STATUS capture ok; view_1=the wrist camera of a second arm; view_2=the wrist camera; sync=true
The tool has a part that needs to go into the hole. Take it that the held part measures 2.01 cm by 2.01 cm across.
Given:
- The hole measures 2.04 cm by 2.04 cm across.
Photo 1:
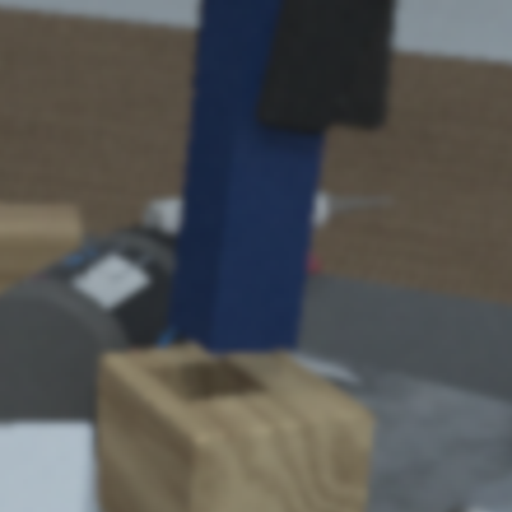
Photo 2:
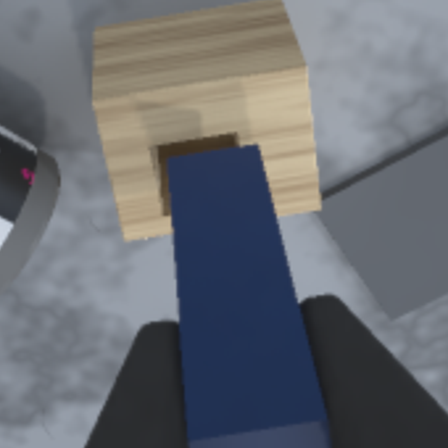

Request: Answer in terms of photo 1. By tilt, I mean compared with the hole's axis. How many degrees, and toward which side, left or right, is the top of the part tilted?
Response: 3 degrees, right

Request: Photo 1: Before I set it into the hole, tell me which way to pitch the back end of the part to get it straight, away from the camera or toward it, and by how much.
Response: Toward the camera by 2°

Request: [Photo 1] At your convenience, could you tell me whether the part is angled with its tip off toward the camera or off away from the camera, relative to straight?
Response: Toward

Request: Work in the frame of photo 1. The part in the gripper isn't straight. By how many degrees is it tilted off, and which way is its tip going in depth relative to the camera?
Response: 2°, tip toward the camera

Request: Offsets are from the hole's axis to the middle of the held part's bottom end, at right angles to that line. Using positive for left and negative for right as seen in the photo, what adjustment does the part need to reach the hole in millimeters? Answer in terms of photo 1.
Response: +4.5 mm

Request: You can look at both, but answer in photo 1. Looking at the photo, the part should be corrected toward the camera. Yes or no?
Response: No
